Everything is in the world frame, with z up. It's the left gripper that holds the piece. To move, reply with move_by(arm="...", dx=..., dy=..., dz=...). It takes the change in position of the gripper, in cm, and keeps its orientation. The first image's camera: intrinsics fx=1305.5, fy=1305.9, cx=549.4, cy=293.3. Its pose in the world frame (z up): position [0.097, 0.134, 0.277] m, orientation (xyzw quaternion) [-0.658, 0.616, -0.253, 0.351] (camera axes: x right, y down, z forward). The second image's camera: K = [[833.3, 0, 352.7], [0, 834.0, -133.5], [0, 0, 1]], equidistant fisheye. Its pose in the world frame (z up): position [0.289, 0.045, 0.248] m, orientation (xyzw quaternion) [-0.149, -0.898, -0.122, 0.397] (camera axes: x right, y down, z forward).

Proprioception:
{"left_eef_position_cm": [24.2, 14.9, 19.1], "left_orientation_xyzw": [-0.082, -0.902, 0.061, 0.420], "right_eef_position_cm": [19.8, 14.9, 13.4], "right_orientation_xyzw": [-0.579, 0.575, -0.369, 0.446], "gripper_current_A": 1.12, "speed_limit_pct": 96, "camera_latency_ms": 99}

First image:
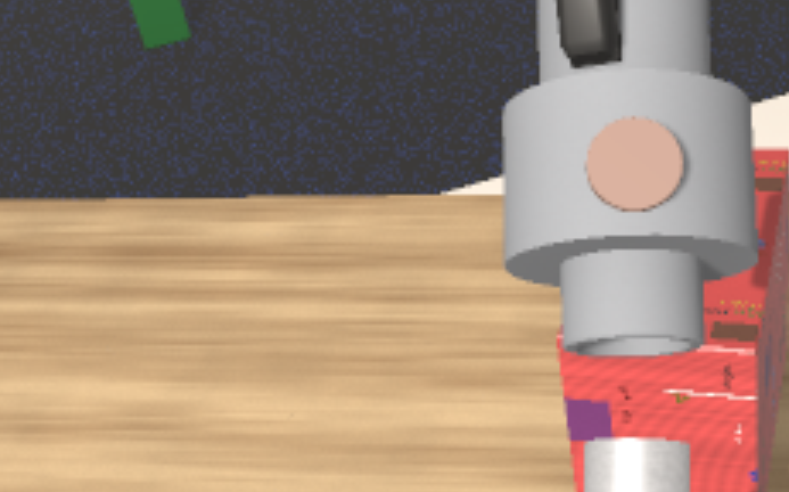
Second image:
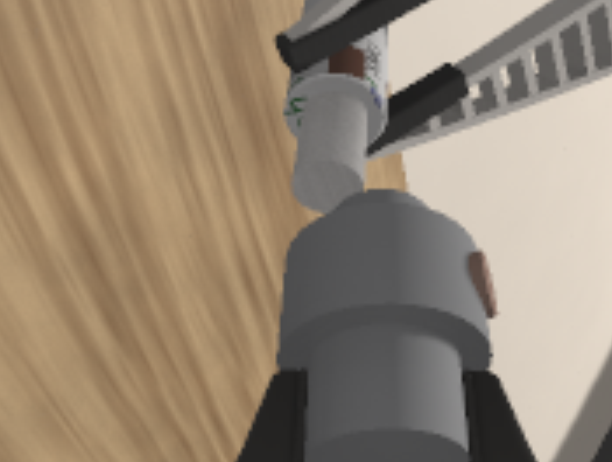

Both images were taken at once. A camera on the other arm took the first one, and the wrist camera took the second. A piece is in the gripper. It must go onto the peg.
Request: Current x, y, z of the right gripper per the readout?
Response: [19.8, 14.9, 13.4]
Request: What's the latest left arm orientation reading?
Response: [-0.082, -0.902, 0.061, 0.420]
